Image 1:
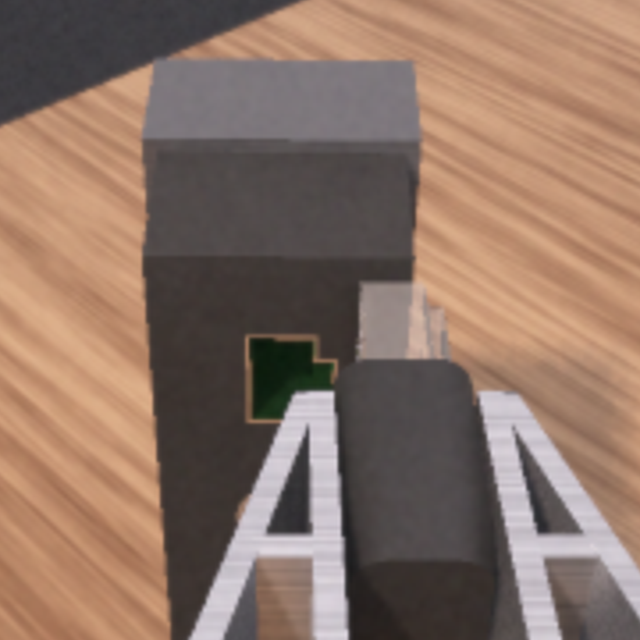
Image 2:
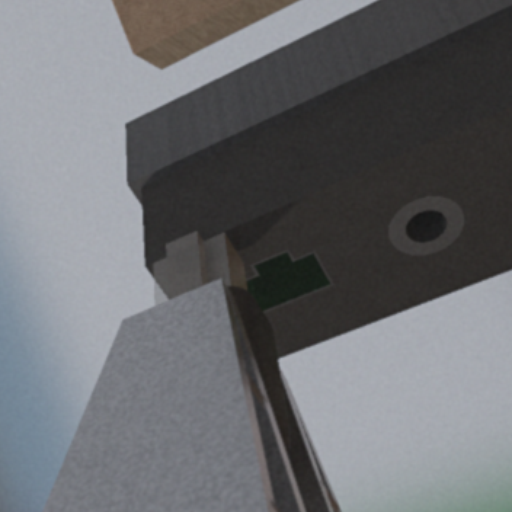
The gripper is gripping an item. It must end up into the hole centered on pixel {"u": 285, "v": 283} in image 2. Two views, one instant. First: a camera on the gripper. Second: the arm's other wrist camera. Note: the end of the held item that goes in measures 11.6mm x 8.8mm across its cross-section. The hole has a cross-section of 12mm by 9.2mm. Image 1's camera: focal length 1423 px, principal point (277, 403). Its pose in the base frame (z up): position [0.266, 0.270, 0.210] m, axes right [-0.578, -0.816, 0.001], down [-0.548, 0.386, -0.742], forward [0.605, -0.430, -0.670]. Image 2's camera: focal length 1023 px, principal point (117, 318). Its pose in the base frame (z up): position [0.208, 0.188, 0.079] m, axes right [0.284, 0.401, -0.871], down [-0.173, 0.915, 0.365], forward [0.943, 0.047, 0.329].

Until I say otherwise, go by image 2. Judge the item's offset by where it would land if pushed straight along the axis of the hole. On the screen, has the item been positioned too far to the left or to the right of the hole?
It has been positioned too far to the left.
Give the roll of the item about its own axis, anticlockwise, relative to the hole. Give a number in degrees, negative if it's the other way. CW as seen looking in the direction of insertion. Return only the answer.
+0.1
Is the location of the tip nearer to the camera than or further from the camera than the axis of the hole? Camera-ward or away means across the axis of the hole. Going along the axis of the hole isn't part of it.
Nearer
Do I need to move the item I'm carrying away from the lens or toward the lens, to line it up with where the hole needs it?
I need to move it away from the lens.
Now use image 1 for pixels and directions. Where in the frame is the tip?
(390, 325)
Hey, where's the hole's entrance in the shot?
(281, 380)
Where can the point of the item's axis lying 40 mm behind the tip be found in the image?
(417, 620)
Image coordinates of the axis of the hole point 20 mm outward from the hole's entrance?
(278, 510)
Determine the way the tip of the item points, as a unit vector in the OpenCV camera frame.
[0.00, -0.67, 0.74]
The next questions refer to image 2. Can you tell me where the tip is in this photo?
(198, 262)
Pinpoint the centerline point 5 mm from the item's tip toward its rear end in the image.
(200, 284)
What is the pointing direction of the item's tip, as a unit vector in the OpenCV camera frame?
[0.00, -0.67, 0.74]
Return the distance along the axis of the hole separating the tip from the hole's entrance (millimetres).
1.4 mm
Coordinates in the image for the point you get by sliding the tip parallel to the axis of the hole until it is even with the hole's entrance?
(197, 256)
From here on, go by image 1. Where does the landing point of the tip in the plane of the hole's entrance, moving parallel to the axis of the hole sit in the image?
(389, 316)
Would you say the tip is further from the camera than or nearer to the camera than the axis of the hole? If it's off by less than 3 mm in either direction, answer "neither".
Nearer
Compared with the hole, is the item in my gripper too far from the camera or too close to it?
It's too close to the camera.
